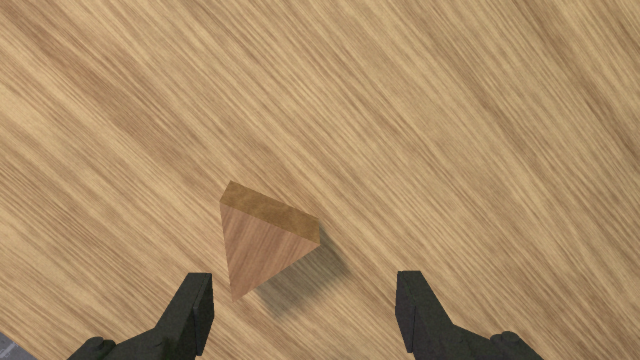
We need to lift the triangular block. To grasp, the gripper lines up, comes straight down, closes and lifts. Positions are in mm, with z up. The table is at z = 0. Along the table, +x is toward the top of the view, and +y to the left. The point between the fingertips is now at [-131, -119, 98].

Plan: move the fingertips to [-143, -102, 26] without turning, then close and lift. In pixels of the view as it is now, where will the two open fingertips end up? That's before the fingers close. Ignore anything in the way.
[208, 240] and [335, 240]

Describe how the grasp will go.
It's held firmly, and lifts cleanly.

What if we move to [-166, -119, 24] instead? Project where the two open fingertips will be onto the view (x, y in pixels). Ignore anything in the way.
[244, 278] and [366, 277]

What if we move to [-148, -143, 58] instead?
[284, 278] and [428, 277]

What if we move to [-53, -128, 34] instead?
[250, 58] and [397, 59]

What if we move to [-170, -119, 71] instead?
[229, 339] and [378, 337]

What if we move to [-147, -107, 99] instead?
[182, 335] and [361, 333]

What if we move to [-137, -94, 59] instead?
[173, 258] and [321, 257]
